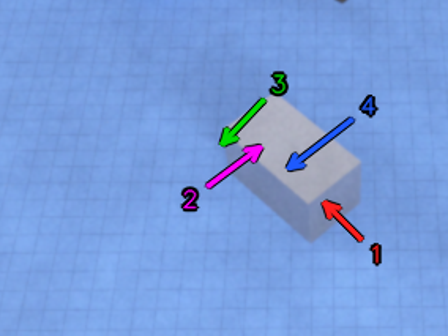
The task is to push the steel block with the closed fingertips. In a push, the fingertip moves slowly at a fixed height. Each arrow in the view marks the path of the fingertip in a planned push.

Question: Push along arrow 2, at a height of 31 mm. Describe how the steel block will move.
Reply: It slides, and turns clockwise by about 25° (seen from above).
